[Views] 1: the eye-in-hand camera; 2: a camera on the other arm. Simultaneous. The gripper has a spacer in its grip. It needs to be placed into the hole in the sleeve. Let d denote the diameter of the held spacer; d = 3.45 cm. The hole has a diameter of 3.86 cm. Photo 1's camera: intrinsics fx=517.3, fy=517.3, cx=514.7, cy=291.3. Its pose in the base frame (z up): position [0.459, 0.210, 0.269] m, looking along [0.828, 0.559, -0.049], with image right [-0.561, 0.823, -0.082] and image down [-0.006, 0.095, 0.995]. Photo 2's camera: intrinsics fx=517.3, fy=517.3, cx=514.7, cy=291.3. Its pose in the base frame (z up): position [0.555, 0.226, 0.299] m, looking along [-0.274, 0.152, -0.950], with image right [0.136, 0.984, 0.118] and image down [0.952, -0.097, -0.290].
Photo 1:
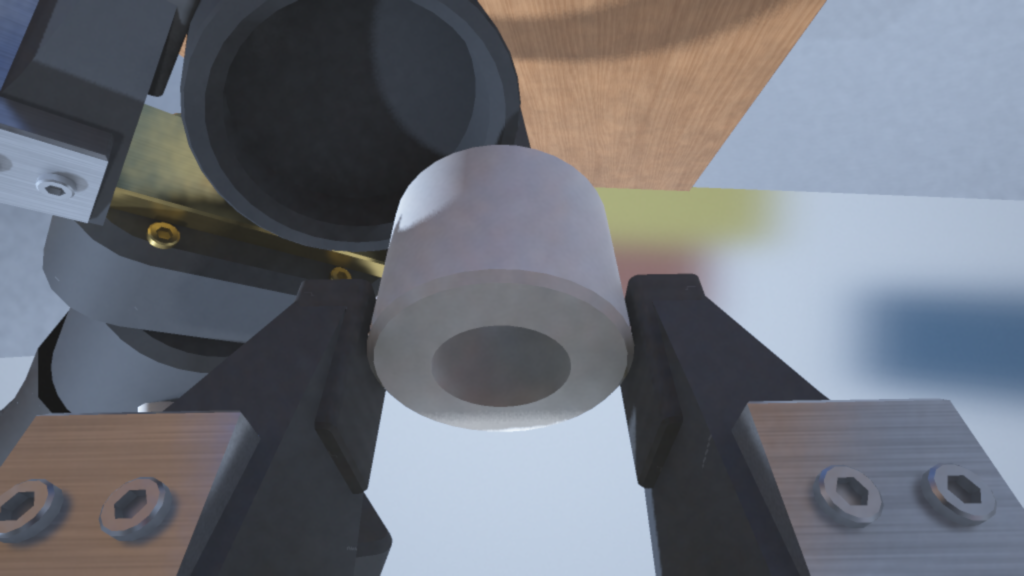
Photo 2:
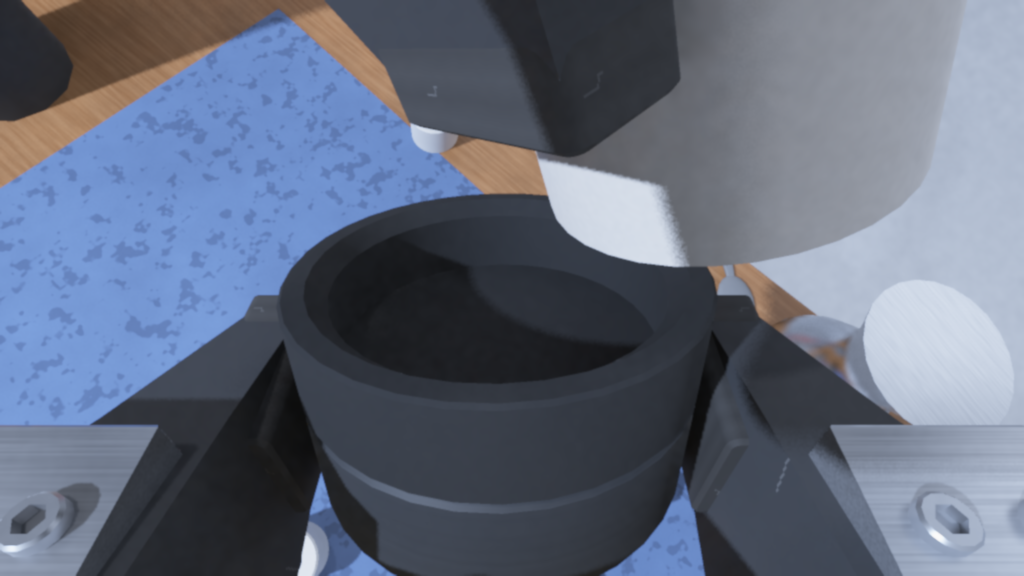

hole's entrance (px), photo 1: [370, 135]
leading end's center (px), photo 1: [501, 238]
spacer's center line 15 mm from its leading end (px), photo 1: [501, 306]
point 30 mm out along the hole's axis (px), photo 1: [411, 279]
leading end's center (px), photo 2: [716, 158]
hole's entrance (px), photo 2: [498, 262]
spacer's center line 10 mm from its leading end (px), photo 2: [710, 57]
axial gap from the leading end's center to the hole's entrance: 12.3 mm
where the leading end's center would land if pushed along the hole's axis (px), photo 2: [695, 266]
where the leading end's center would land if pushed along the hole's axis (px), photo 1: [480, 192]
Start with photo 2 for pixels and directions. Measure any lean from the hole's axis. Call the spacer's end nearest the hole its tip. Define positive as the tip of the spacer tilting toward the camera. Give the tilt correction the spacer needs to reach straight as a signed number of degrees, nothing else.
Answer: 11.5
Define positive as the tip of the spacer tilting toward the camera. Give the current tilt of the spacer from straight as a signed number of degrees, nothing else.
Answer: -11.5
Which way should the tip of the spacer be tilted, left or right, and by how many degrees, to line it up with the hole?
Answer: Left, 14.7 degrees
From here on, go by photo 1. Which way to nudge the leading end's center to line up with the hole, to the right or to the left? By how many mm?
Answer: 13.3 mm left
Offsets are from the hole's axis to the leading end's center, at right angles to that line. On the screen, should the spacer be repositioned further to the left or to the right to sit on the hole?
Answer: It should be repositioned further to the left.
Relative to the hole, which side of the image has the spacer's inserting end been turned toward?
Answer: Right
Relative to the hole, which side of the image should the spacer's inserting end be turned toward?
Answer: Left
